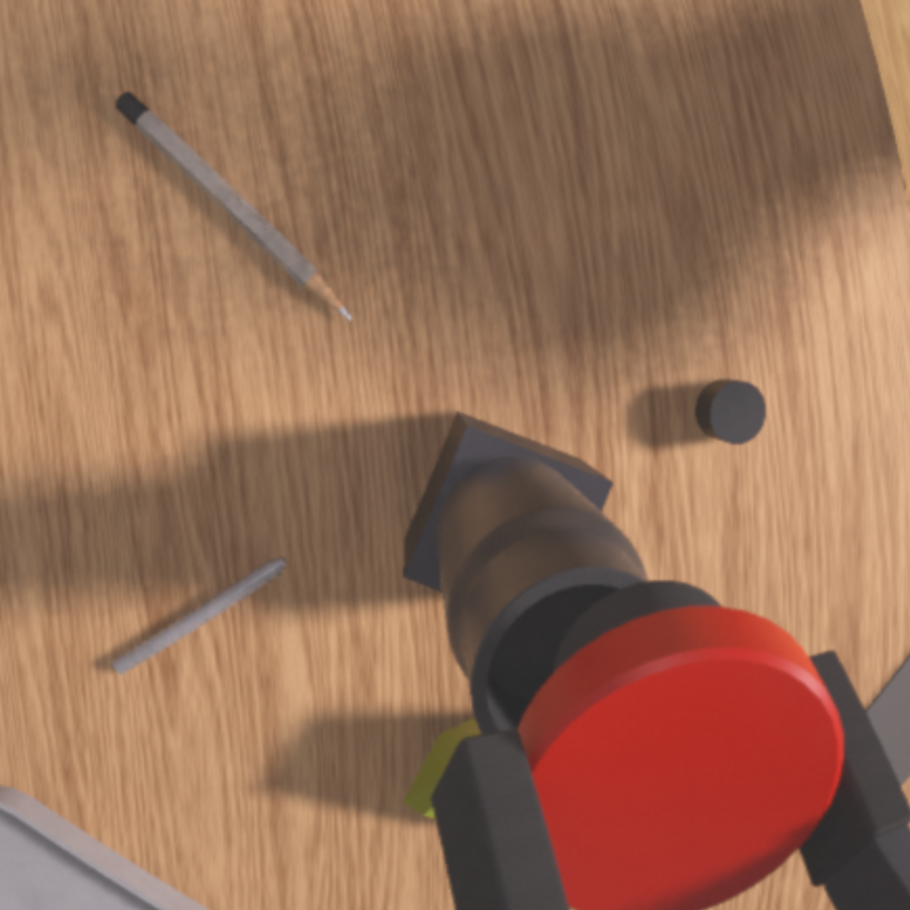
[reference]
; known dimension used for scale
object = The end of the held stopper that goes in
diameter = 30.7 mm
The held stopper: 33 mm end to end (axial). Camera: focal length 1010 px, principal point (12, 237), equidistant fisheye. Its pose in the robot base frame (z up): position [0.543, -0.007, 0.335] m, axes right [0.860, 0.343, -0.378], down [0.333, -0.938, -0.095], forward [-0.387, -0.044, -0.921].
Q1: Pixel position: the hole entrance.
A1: (581, 678)
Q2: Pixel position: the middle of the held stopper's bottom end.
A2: (645, 665)
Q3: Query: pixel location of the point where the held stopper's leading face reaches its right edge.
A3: (733, 661)
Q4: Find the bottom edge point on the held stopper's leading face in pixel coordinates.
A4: (630, 743)
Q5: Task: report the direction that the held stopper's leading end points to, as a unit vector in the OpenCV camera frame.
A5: [0.39, -0.13, 0.91]
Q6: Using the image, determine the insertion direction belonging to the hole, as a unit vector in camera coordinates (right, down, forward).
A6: [0.38, 0.10, 0.92]
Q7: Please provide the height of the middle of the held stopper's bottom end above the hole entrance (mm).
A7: 14.4 mm
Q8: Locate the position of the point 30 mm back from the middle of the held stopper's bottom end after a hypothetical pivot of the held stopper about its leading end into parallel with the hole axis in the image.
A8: (694, 740)
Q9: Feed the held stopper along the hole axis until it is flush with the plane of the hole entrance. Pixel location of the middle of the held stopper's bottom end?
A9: (626, 638)
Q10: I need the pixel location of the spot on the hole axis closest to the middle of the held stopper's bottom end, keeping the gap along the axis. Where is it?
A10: (595, 708)
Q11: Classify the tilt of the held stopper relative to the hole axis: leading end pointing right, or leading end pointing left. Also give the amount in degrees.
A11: right, 1.7°
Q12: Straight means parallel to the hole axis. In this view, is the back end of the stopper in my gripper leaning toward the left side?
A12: Yes
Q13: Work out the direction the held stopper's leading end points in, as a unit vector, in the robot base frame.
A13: [-0.06, 0.22, -0.97]
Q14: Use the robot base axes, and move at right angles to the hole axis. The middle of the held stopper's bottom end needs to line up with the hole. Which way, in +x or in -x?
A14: -x
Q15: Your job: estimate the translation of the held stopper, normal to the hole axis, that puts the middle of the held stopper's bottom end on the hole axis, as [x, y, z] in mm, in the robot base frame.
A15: [-4.3, -8.6, 0.0]
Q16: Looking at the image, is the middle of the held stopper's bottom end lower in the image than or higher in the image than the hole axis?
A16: higher
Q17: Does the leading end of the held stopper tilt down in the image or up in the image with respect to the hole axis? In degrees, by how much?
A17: up, 13.1°
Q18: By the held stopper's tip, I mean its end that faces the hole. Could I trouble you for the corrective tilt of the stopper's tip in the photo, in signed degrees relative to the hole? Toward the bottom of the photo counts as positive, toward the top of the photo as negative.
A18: +13.1°
